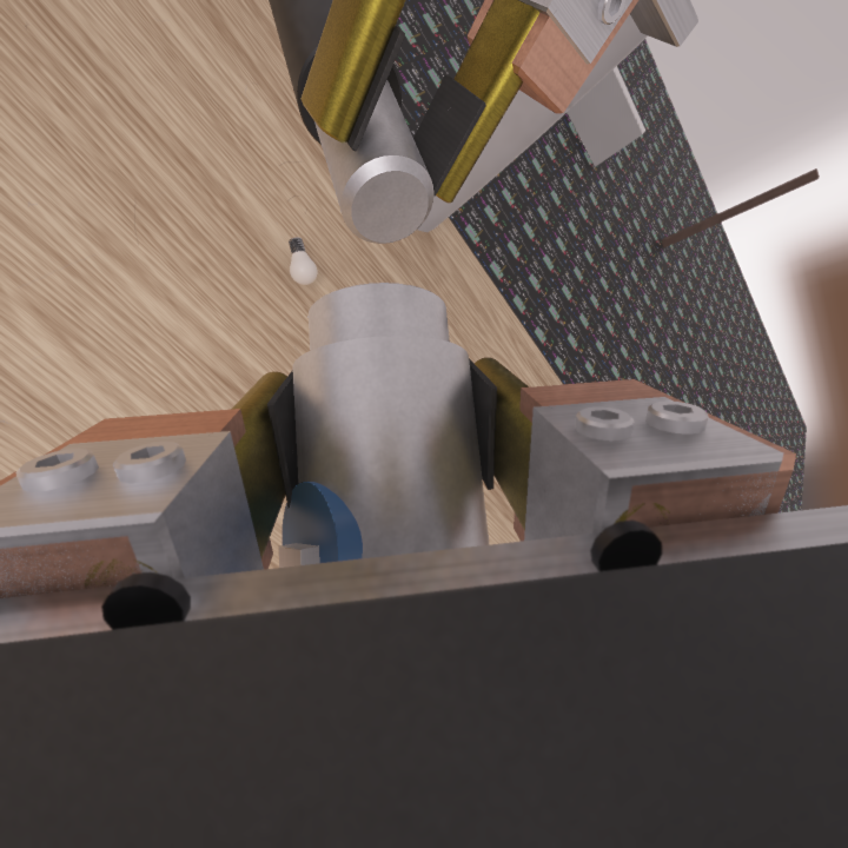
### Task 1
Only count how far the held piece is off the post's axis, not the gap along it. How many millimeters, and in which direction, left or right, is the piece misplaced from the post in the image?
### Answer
9.8 mm, left

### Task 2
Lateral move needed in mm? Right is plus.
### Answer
9.8 mm

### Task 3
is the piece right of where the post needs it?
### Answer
no

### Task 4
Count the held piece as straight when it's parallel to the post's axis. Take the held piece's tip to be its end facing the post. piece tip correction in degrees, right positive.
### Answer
-13

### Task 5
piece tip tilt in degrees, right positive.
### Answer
13

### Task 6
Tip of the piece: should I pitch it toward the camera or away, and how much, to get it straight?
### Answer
Away, 14°

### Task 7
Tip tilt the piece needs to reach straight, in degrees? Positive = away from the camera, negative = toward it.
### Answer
+14°

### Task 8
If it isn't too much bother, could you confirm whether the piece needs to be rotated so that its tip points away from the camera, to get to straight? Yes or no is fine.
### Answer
Yes
